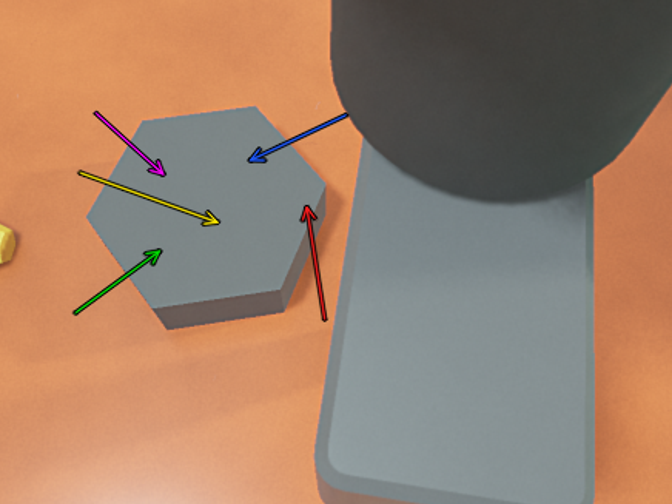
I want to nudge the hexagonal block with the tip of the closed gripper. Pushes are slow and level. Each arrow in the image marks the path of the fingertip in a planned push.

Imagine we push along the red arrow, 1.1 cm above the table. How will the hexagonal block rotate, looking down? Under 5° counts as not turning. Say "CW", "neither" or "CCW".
CCW

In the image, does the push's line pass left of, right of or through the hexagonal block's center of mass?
Right of it
